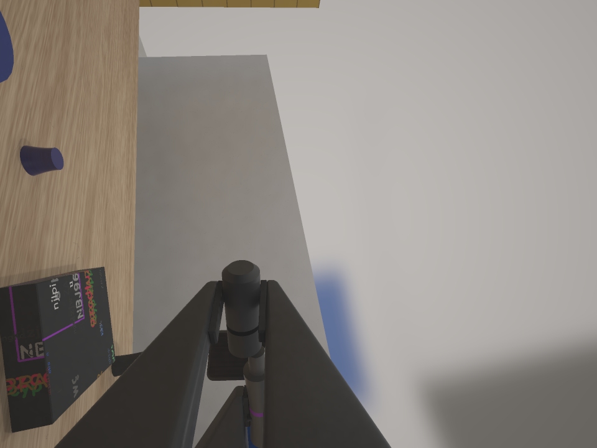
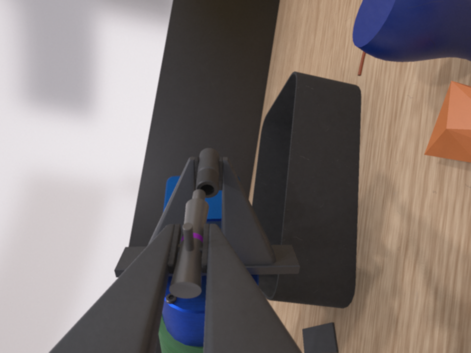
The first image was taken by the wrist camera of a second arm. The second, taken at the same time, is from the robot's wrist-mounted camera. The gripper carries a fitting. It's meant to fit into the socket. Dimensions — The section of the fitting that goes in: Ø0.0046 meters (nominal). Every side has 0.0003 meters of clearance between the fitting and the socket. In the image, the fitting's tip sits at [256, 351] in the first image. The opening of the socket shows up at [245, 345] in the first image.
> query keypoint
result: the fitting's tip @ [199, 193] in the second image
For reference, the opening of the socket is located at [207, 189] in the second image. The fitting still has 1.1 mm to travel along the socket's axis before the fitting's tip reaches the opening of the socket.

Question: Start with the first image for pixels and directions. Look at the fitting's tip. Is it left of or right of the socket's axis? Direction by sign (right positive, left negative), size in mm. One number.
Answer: 3
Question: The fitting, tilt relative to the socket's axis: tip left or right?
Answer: Left
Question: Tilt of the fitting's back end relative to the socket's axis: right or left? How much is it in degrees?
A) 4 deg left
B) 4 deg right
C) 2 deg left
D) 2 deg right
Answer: D
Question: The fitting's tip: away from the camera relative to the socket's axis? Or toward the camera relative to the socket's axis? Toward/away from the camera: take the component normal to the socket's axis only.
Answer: Toward
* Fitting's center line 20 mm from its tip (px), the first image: [260, 399]
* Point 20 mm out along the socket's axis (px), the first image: [248, 394]
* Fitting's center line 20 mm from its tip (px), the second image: [193, 236]
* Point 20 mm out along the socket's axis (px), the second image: [204, 231]
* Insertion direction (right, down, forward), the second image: [-0.05, -0.60, 0.80]
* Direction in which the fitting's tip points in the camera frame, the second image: [-0.02, -0.60, 0.80]
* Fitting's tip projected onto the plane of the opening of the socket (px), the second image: [199, 191]
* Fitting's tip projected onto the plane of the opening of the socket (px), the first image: [256, 348]
